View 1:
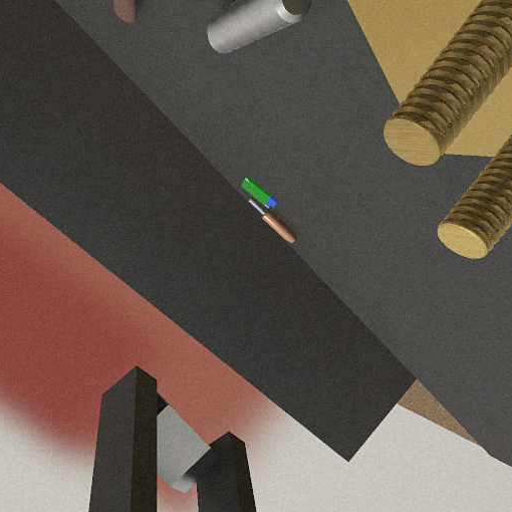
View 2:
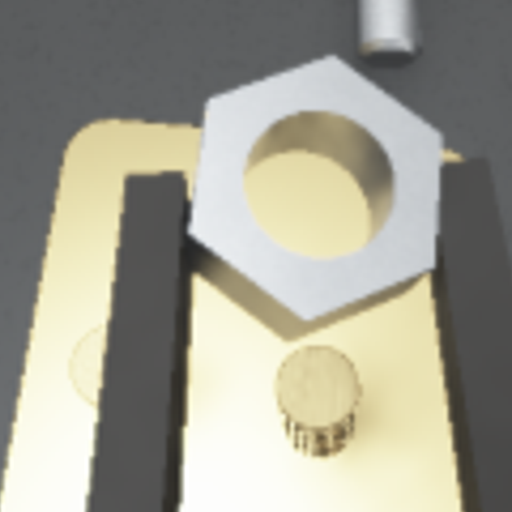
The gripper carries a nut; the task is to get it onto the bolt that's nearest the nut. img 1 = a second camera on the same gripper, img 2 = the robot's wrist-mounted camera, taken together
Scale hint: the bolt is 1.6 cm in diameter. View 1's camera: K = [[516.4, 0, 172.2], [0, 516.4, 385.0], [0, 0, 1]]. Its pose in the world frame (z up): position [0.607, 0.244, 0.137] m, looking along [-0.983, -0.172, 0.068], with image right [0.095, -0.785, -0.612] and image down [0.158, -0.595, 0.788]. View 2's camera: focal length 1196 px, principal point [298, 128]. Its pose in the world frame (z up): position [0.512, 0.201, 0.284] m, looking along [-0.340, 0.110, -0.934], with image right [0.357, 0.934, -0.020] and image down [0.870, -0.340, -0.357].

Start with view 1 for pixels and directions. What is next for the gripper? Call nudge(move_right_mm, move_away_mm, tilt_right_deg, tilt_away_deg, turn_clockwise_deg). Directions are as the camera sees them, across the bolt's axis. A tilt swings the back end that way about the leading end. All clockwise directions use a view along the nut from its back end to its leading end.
nudge(2.1, -5.6, 8, 6, 0)
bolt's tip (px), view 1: [409, 144]
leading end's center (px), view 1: [183, 419]
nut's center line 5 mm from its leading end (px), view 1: [170, 432]
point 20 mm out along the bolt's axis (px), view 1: [357, 211]
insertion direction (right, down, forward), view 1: [0.61, -0.79, -0.07]
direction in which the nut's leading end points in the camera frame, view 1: [0.72, -0.69, 0.03]
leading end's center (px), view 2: [300, 218]
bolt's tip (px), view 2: [317, 386]
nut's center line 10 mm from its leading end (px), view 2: [314, 192]
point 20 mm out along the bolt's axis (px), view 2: [316, 367]
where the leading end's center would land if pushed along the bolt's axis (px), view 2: [309, 354]
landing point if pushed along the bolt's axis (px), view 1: [394, 149]

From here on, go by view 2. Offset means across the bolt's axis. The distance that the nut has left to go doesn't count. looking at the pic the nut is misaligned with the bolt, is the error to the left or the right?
to the left

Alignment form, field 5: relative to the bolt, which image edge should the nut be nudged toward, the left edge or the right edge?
Right edge
